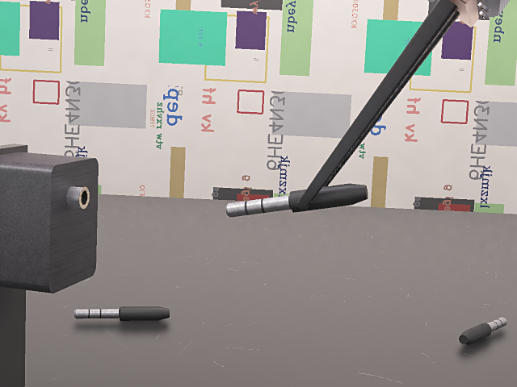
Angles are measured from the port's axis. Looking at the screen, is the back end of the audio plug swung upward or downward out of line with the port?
upward
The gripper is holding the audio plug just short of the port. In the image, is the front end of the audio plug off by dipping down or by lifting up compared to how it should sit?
down
